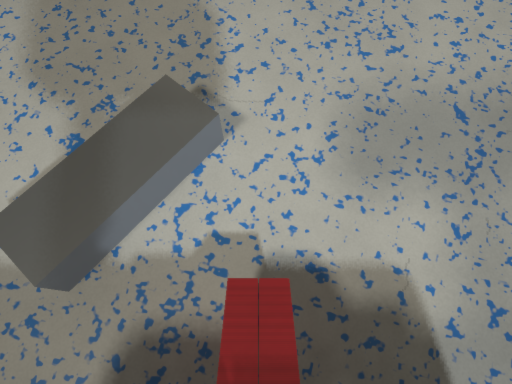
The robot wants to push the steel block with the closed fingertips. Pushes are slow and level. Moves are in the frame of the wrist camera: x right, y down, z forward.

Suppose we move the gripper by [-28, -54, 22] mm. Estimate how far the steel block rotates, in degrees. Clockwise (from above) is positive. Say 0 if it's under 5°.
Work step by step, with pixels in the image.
The push goes from [258, 302] to [179, 129].
In the image, it goes mostly up.
The center of mass is at [119, 177]. Projected to the push's height, it's at [115, 173].
The push's line passes right of the center of mass.
Pushing up, right of the center of mass, turns it counterclockwise.
Answer: -23
